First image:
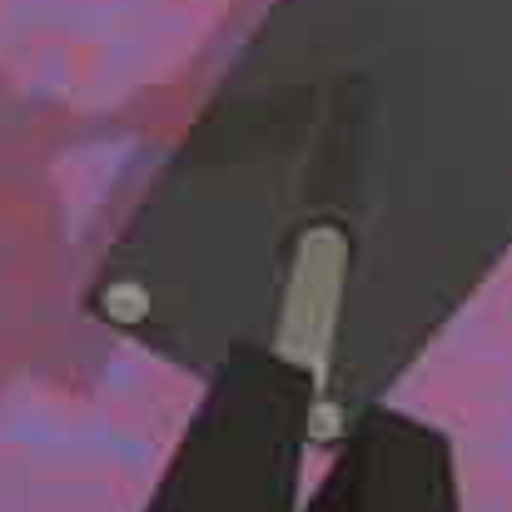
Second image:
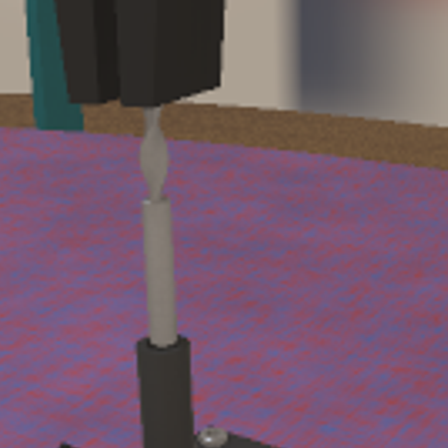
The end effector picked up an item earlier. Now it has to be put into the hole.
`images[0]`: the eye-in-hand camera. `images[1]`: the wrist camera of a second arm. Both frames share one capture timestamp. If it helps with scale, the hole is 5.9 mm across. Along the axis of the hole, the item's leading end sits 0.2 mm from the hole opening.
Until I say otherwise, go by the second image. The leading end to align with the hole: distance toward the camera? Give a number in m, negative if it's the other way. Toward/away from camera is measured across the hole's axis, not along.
-0.0001
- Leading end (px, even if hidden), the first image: (323, 245)
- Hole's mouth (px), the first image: (325, 245)
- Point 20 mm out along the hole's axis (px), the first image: (306, 346)
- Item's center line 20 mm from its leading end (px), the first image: (303, 345)
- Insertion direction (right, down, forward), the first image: [0.01, -0.56, 0.83]
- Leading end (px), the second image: (163, 342)
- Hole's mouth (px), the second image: (162, 343)
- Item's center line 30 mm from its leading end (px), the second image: (154, 169)
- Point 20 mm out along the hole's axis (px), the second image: (156, 229)
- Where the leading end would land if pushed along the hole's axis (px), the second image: (163, 343)
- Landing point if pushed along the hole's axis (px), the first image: (323, 244)
